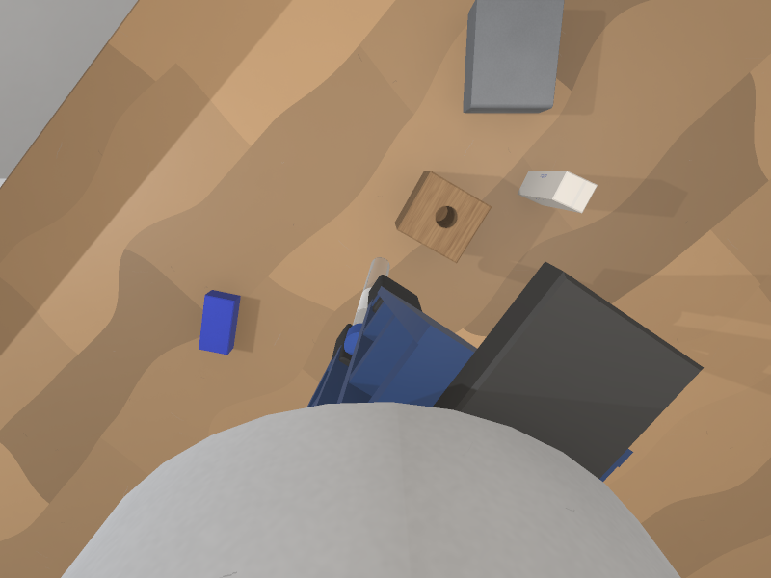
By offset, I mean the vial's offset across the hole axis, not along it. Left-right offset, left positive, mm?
36.2 mm

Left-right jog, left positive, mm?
-36.2 mm

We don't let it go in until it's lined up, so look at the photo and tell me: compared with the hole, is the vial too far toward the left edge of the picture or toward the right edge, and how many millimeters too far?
Toward the left edge, 36.2 mm

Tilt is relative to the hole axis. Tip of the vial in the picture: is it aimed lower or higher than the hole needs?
higher

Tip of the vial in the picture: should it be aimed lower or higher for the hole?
lower

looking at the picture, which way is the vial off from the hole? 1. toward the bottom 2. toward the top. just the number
1

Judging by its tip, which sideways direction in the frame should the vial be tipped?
Left

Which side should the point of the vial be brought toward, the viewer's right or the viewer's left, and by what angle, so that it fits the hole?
The viewer's left, 5°
